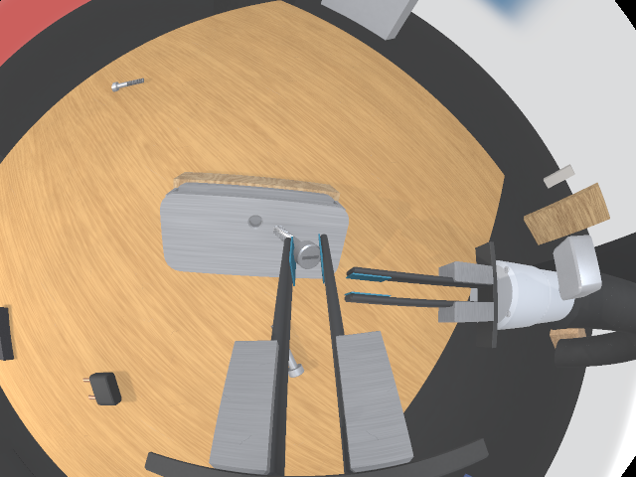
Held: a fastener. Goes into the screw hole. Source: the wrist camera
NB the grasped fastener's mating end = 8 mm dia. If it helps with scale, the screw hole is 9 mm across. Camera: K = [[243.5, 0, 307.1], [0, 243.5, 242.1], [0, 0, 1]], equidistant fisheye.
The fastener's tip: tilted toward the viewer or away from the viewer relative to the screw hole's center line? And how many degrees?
3.9° away
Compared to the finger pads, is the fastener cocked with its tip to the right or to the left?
left
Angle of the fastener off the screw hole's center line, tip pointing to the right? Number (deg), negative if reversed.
-16.0
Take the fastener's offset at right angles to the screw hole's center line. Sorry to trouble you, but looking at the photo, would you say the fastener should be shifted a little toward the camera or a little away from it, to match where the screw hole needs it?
toward
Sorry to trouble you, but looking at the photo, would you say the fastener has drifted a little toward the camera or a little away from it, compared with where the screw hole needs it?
away
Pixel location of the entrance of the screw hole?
(255, 222)
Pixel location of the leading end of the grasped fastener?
(278, 230)
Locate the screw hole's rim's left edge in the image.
(249, 222)
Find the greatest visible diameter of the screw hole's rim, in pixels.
12
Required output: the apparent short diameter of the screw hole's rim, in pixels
11
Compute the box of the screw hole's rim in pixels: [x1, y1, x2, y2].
[249, 216, 261, 227]
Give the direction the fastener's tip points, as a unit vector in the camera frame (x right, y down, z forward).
[-0.45, -0.33, 0.83]
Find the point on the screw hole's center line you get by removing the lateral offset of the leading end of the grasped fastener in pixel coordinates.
(255, 223)
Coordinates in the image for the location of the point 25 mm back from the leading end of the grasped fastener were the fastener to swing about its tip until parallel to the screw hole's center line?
(280, 245)
